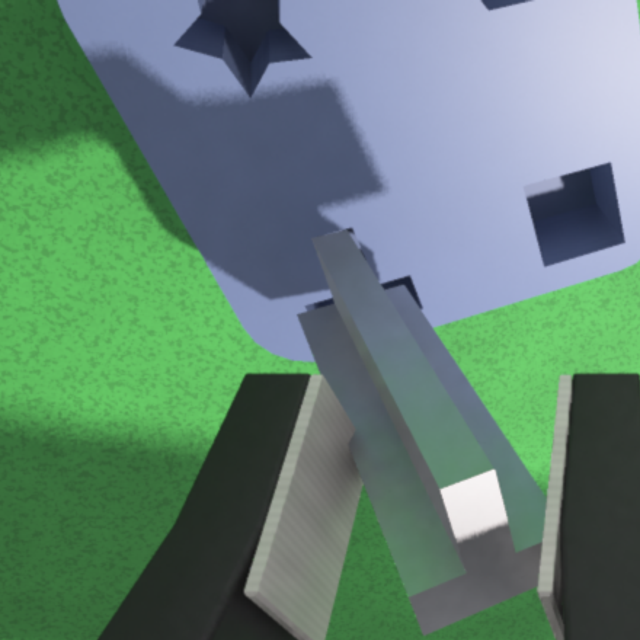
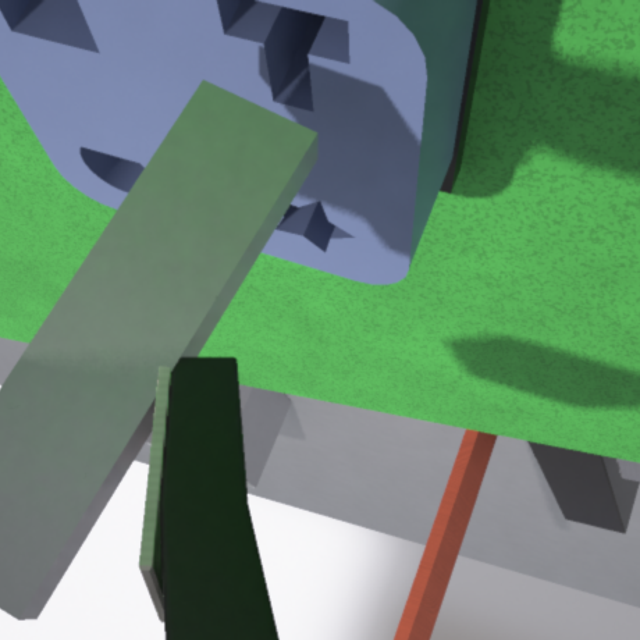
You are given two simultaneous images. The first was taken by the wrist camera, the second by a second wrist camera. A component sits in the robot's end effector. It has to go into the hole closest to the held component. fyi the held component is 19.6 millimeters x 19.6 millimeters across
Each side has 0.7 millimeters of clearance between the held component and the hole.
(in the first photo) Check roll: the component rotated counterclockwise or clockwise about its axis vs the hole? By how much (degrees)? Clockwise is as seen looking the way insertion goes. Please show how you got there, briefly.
Across its tip, its midline runs from [290, 299] to [399, 270]
Matched to the hole, that would run from [292, 303] to [398, 265]
So it's rolled about 5° clockwise
=> Clockwise, 5°
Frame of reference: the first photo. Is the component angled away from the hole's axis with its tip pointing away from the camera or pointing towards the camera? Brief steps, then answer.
If it were straight, the component would be seen about 28° from end-on
It's seen about 24° from end-on
Its rear end leans 28 - 24 = 4° towards the camera, so its tip points away from the camera
=> Away
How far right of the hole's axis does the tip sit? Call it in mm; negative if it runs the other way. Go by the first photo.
-1.4
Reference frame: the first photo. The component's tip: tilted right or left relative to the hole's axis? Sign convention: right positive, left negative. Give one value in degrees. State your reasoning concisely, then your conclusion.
Tip at [346, 284]
50 mm back along its center line: [419, 419]
If it were straight, that would be at [375, 453]
The difference has a component of 48.5 px right
At about 7.58 px/mm, that's 48.5 / 7.58 = 6.4 mm
Its rear end leans asin(6.4 / 50) = 7° that way, so its tip points left
=> -7
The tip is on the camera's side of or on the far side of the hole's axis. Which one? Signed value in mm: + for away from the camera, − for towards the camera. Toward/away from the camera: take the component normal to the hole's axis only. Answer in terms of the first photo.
-5.4
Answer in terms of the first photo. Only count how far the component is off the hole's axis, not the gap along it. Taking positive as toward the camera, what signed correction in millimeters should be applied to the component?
-5.4 mm
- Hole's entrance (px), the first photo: [353, 280]
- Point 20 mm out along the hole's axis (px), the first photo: [363, 332]
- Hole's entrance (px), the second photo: [287, 60]
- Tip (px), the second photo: [264, 143]
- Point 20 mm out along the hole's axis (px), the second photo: [238, 162]
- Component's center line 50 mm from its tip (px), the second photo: [97, 410]
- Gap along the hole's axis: 11.8 mm
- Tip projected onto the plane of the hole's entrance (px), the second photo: [291, 86]
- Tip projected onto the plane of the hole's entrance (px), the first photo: [341, 255]
